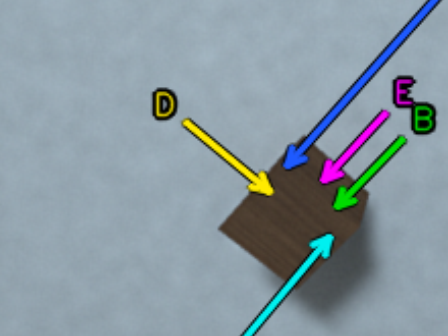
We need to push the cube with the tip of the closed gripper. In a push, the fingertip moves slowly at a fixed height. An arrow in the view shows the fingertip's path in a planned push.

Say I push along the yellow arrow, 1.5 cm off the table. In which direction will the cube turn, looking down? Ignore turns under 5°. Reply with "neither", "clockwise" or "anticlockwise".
neither
